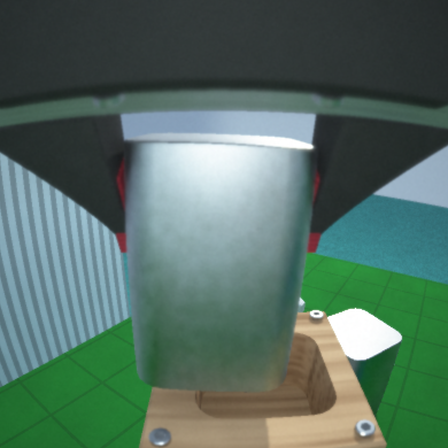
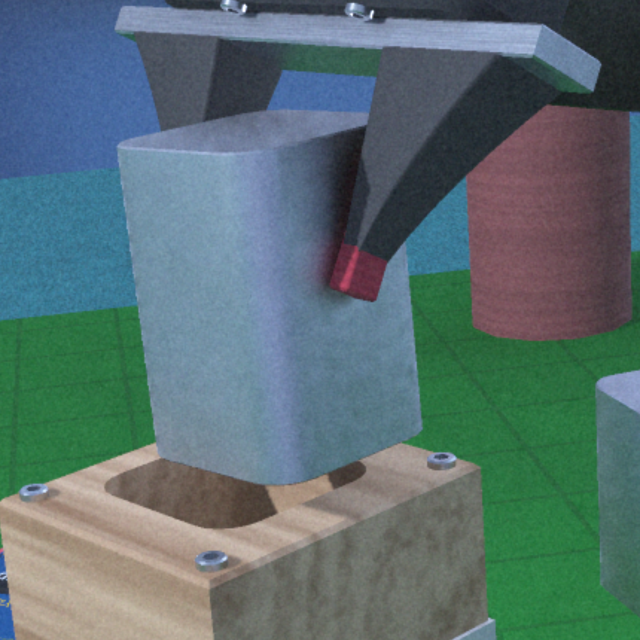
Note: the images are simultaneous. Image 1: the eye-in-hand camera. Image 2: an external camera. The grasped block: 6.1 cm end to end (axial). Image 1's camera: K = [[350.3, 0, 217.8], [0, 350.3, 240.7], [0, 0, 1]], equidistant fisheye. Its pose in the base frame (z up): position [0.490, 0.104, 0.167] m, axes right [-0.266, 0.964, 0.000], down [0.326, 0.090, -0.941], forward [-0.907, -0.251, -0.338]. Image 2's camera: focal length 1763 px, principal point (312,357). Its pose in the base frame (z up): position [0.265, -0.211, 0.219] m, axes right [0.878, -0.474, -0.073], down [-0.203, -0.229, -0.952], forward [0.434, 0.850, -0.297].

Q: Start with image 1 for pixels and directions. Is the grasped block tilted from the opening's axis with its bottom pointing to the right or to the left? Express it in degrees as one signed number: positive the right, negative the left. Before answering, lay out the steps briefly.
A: Bottom at (212,345)
50 mm back along its center line: (219,180)
If it were straight, that would be at (210,180)
The difference has a component of 8.3 px to the right
At about 3.97 px/mm, that's 8.3 / 3.97 = 2.1 mm
Its back end leans asin(2.1 / 50) = 2° that way, so its bottom points to the left
Answer: -2
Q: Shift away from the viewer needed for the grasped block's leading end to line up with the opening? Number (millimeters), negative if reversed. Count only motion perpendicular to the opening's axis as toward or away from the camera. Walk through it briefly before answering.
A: Image 1: bottom at (212,345), opening at (263,369)
Image 2: bottom at (289,440), opening at (234,477)
Let g be the gap along the axis, d the offset away from image 1's camera, and s the offset to the right in image 1
s ≈ -16.4 mm
In image 1 it looks 6.0 mm out along the axis: 0.76 g + 0.65 d + 0.06 s = 6.0
In image 2 it looks 6.0 mm out along the axis: 0.93 g - 0.21 d + 0.29 s = 6.0
Solving: g = 11.1 mm, d = -2.2 mm
Answer: 2.2
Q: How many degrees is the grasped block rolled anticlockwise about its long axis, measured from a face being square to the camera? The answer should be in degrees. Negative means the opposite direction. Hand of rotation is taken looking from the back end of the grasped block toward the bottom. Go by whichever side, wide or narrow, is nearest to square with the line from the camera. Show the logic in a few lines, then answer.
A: Across its bottom, its midline runs from (145,341) to (278,346)
Square to the camera, that would run from (145,341) to (278,347)
So it's rolled about 1° anticlockwise
Answer: 1
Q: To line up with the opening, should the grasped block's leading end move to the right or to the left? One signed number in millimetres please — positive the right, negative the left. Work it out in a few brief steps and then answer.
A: Bottom at (212,345), opening at (263,369)
Gap along the axis ≈ 11.1 mm
Pushed straight in, it lands at (212,372)
Its miss has a component of 50.6 px to the left
Scale that way ≈ 3.08 px/mm
Offset = 50.6 / 3.08 = 16.4 mm
Answer: 16.4
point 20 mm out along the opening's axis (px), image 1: (267,319)
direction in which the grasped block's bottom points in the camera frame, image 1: [-0.04, 0.94, 0.34]
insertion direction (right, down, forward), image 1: [0.00, 0.94, 0.34]
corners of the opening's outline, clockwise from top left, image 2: (86,486), (244,426), (384,468), (224,536)
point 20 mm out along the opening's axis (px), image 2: (226,383)
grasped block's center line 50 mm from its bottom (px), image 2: (261,187)
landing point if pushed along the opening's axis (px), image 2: (294,493)
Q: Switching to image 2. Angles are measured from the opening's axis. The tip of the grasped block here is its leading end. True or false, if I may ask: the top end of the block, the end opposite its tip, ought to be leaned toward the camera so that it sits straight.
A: True
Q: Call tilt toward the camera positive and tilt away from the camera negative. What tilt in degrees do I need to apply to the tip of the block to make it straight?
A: -2°
